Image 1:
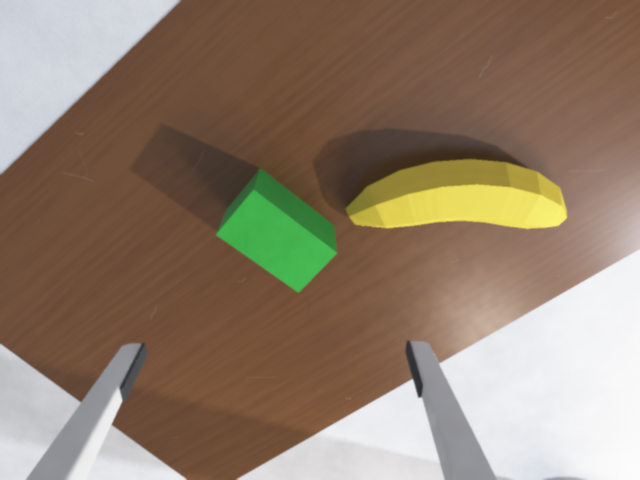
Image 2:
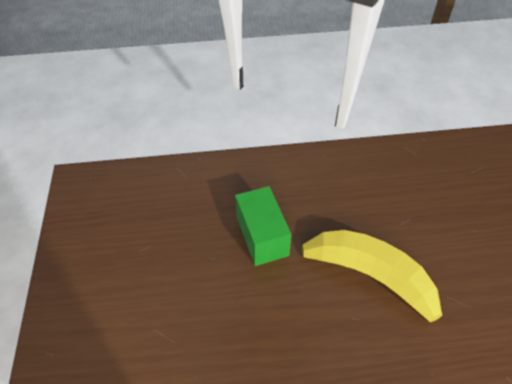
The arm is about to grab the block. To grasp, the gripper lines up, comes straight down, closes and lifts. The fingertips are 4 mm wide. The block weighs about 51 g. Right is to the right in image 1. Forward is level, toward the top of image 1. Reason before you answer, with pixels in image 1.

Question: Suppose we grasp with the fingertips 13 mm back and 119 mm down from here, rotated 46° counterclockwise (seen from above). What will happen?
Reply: Open fingertips: (247, 264) and (341, 171)
Their height above the table: 21 mm
Way in: clear.
The fingers overlap it by 13 mm from their tips.
Width at the pads: 30 mm
Once gripped, the pads press on it head-on.
Weight: about 51 g
Center of mass: (279, 229), 2 mm horizontally from the middle of where it's gripped
The pads can hold that.
Answer: It's held firmly, and lifts cleanly.
